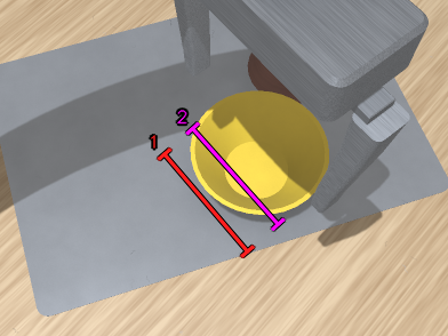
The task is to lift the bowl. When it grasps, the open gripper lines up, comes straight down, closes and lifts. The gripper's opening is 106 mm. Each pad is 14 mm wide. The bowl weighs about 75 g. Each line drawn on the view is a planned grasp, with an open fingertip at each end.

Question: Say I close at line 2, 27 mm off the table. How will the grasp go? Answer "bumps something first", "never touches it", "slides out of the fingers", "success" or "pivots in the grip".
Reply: success
